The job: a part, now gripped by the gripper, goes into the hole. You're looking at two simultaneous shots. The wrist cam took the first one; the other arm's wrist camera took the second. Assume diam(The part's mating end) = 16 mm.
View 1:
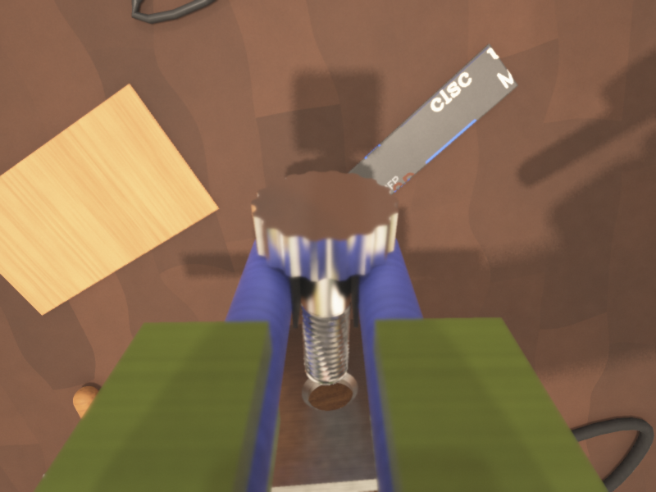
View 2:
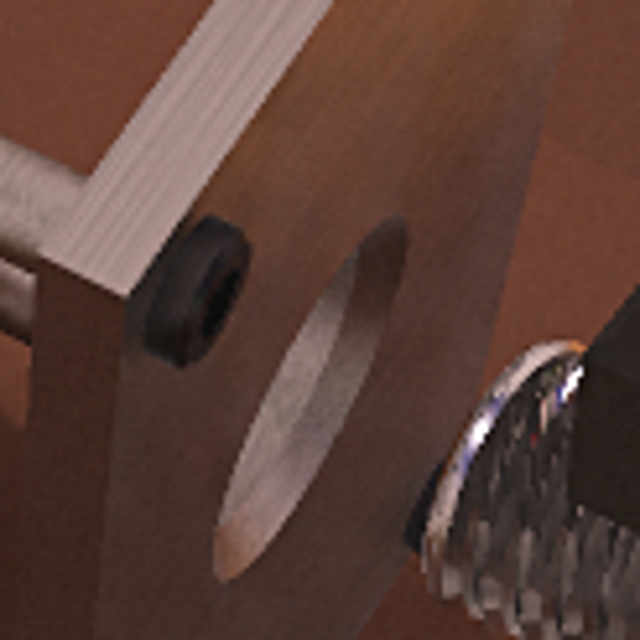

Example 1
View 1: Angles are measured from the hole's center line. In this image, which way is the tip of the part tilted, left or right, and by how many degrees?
Left, 5 degrees
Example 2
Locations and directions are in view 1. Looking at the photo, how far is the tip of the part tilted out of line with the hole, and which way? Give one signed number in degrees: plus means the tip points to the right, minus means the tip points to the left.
-5°
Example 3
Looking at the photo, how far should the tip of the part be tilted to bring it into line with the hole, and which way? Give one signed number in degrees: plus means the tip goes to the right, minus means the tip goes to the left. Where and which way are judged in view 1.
5°
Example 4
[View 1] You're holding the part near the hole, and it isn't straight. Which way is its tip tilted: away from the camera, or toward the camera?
away
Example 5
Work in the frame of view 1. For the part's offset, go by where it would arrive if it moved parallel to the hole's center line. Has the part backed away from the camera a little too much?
No
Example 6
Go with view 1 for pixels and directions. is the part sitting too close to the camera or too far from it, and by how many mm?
too close to the camera, 1.7 mm
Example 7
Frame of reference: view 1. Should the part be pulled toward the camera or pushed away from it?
pushed
